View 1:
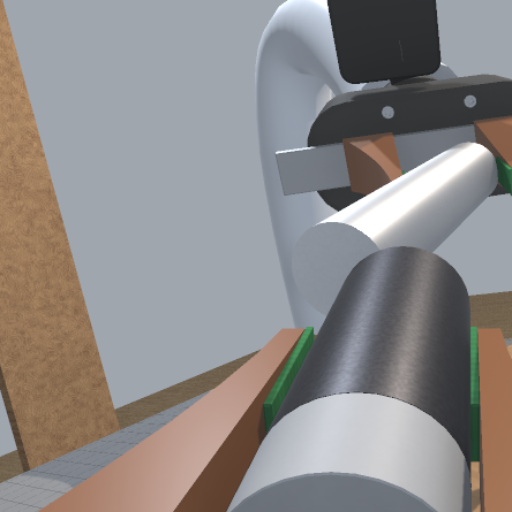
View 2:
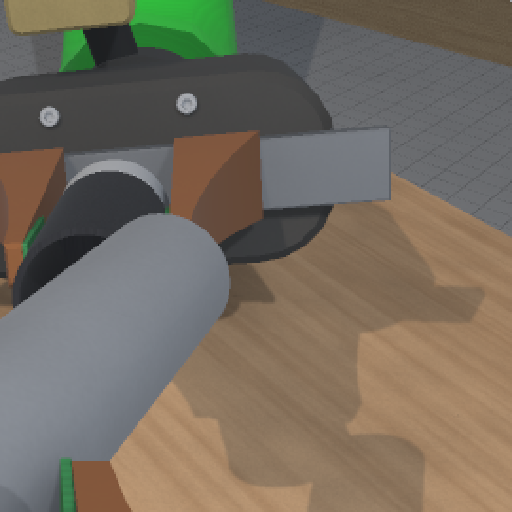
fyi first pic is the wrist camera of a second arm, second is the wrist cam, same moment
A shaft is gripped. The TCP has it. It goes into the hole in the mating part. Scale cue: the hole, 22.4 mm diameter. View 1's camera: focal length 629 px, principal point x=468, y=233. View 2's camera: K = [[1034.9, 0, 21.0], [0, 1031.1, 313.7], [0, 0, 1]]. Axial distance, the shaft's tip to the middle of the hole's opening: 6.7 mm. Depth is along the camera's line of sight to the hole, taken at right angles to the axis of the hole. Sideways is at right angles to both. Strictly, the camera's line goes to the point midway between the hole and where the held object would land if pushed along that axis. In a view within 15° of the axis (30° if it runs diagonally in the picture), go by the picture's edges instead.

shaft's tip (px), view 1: x=339, y=272
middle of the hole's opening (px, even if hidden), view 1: x=404, y=308
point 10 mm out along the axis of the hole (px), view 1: x=409, y=288
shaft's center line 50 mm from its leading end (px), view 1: x=421, y=209
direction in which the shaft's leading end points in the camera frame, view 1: [-0.26, 0.29, -0.92]
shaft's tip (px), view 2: x=164, y=278
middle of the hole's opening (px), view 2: x=85, y=299
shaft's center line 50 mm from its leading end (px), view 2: x=39, y=402
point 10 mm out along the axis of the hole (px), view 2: x=79, y=318
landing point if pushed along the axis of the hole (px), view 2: x=165, y=267
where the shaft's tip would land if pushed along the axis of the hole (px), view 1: x=332, y=284
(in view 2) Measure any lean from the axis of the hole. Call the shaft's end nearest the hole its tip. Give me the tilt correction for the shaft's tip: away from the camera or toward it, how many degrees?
Away from the camera, 4°
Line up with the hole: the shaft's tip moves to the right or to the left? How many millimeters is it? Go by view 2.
left, 11.6 mm
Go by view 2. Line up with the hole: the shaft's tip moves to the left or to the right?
left
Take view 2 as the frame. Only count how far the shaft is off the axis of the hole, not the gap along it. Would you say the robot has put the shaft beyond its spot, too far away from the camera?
No
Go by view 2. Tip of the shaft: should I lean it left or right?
Left.
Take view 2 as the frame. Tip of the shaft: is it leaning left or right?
Right.
